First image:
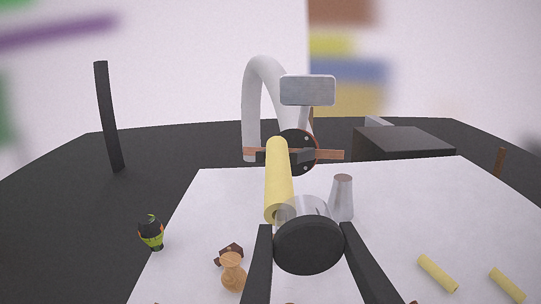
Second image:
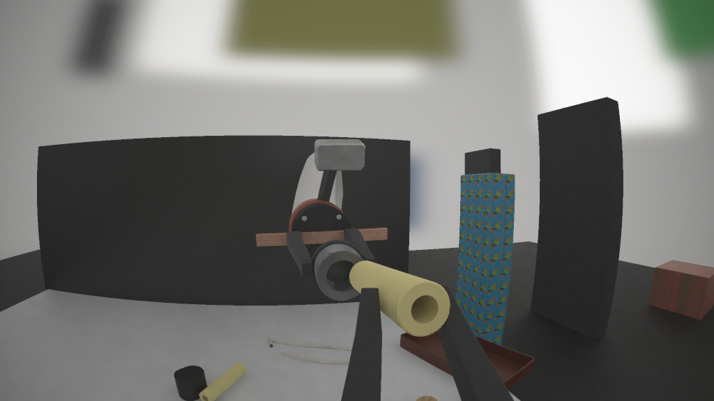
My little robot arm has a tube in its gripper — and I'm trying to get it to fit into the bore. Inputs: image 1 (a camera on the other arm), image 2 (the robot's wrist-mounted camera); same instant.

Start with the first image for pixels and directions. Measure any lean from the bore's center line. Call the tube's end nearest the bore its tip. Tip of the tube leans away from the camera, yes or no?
Yes

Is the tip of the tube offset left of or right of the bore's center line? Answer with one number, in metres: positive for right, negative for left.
-0.0124

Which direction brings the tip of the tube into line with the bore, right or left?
Right
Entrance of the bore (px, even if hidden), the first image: [302, 218]
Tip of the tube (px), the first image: [280, 215]
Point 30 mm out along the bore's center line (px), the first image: [297, 193]
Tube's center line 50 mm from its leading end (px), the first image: [277, 168]
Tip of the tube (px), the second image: [365, 276]
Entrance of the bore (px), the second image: [343, 276]
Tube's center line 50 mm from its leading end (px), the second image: [390, 290]
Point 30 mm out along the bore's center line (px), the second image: [352, 293]
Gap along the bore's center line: 0.0036 m
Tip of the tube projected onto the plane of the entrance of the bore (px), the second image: [363, 274]
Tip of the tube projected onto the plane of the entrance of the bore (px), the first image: [280, 218]
